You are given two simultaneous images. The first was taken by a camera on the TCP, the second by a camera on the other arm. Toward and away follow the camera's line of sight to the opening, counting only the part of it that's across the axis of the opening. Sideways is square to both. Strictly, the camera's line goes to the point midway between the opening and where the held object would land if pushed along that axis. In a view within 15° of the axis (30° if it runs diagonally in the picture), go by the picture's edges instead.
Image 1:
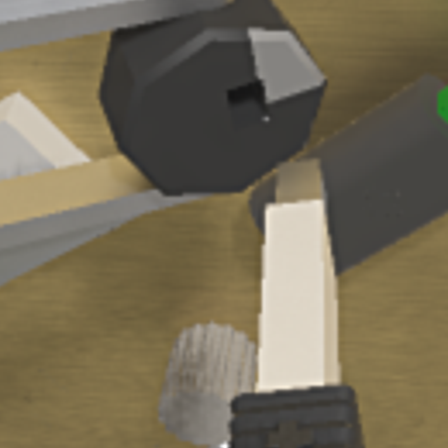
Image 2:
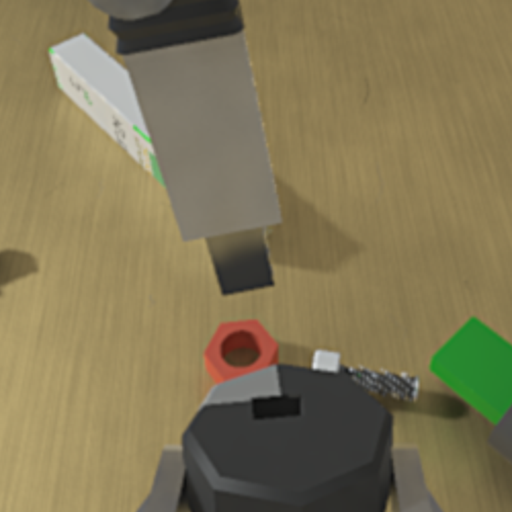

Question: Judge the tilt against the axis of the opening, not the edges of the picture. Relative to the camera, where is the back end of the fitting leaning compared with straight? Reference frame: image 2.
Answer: Toward the camera
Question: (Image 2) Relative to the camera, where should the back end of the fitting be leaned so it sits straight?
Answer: Away from the camera
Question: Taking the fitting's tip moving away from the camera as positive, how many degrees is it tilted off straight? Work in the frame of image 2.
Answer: 20°
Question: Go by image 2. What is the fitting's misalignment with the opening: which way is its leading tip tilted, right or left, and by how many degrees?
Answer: Right, 8 degrees
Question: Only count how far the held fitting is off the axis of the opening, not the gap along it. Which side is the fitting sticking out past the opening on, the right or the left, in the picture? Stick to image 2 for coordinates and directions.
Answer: left
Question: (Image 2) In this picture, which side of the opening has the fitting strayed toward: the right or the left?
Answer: It has strayed toward the left.
